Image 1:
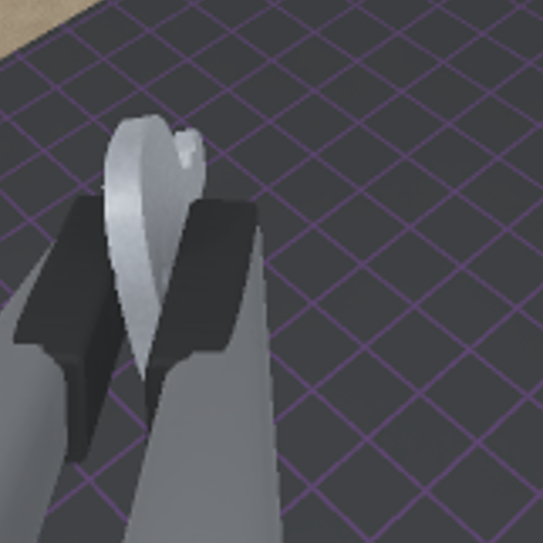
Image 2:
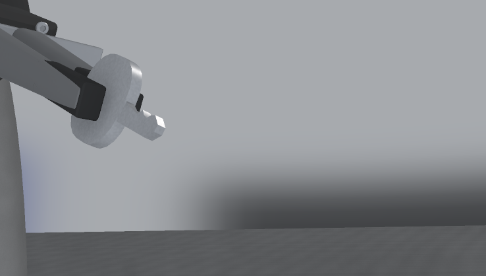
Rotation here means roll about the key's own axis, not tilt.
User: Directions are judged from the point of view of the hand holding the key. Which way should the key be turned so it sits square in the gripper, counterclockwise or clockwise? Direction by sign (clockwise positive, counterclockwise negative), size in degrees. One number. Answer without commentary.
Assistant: 12
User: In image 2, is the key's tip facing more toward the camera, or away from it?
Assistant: toward
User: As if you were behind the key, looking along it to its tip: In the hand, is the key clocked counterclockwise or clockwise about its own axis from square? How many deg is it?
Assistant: counterclockwise, 12 deg
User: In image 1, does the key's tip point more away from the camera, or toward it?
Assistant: away
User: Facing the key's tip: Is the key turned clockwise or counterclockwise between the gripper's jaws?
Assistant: clockwise
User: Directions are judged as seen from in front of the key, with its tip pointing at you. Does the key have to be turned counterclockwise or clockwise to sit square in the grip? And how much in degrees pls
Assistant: counterclockwise, 12 deg
